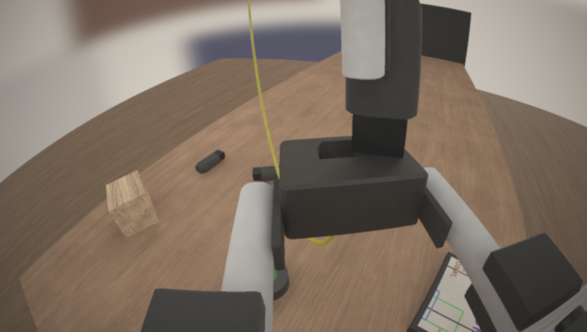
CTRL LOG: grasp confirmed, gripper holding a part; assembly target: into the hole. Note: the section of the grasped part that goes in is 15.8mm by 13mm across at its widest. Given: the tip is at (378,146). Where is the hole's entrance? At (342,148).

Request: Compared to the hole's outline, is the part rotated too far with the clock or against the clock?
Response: with
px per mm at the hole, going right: 3.2
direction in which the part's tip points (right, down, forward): [0.07, 0.88, 0.48]
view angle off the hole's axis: 66°
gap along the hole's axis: 0 mm
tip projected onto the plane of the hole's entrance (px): (378,147)
